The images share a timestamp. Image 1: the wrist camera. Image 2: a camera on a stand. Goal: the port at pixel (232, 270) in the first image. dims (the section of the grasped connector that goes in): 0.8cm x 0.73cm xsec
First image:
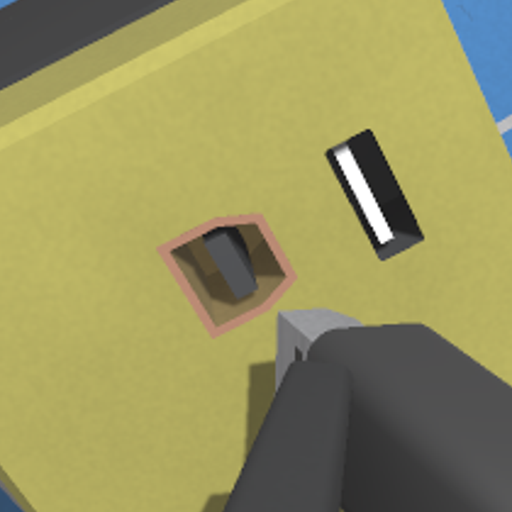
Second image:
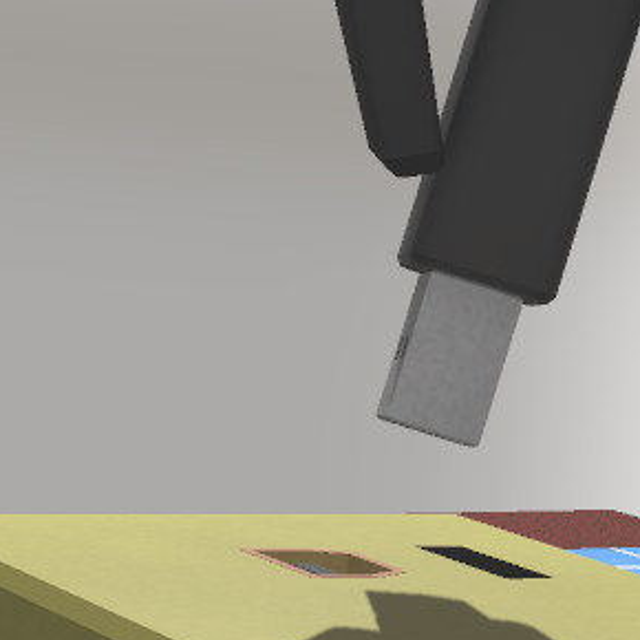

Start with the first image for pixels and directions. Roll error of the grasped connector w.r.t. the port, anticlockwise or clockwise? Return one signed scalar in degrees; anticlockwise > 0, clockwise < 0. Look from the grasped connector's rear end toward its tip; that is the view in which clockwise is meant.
-31
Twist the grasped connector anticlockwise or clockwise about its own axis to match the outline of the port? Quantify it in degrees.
Anticlockwise, 31°
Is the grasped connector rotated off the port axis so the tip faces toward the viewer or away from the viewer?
Away
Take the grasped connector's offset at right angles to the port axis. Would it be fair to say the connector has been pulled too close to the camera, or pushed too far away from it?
pushed
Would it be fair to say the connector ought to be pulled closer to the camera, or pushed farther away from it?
pulled
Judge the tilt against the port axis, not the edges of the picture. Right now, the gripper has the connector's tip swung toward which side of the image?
Left
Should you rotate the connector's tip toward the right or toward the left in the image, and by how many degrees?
Toward the right, 14°
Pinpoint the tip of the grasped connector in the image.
(315, 351)
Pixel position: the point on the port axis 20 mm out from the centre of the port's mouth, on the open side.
(255, 369)
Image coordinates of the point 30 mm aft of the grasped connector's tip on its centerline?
(468, 488)
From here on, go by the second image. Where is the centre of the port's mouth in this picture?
(328, 563)
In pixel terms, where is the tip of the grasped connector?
(426, 433)
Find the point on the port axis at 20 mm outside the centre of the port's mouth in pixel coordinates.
(352, 310)
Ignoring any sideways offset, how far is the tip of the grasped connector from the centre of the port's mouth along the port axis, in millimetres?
11 mm
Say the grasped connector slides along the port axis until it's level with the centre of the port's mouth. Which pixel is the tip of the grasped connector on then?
(412, 578)
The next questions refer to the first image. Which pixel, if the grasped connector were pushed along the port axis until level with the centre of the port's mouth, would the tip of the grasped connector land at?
(298, 298)
